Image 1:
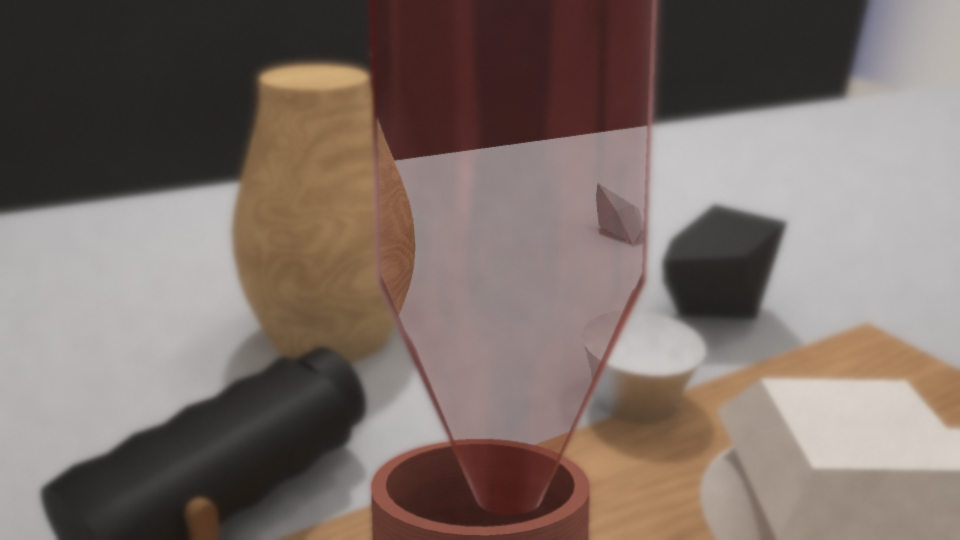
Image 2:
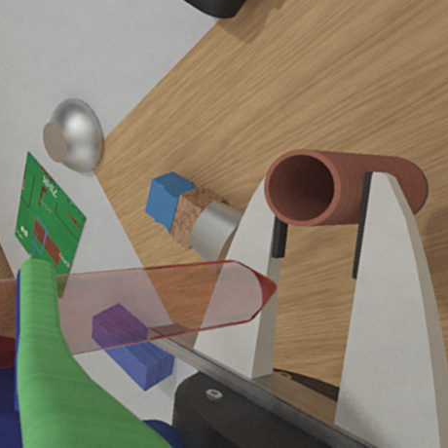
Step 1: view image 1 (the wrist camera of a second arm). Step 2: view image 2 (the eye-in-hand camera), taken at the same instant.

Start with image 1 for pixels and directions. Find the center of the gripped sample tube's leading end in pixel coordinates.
(508, 499)
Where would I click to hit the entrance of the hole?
(480, 480)
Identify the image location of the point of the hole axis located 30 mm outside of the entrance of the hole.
(480, 194)
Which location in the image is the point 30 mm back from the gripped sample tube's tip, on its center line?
(512, 34)
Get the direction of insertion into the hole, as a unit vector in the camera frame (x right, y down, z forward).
[0.00, 0.99, 0.17]
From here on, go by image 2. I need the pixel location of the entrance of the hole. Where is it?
(299, 187)
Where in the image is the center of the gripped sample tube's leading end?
(269, 286)
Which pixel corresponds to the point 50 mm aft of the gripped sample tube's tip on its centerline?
(133, 304)
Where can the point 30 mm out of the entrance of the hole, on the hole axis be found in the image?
(229, 186)
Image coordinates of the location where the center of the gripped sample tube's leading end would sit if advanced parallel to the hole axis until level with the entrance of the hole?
(295, 282)
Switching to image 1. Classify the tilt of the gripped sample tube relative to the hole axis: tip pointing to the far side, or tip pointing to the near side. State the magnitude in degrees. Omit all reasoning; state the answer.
0°
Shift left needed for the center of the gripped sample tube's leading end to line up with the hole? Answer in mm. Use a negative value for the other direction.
2.3
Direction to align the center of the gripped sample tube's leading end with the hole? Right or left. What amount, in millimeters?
left, 2.3 mm
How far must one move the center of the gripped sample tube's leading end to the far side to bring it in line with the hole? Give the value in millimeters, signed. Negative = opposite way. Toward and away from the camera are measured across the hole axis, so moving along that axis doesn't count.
28.2
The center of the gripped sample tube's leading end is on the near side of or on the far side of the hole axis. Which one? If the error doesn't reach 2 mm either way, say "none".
near side
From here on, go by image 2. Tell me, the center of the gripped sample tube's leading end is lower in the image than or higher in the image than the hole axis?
lower
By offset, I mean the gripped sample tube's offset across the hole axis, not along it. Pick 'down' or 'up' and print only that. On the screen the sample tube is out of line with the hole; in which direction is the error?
down
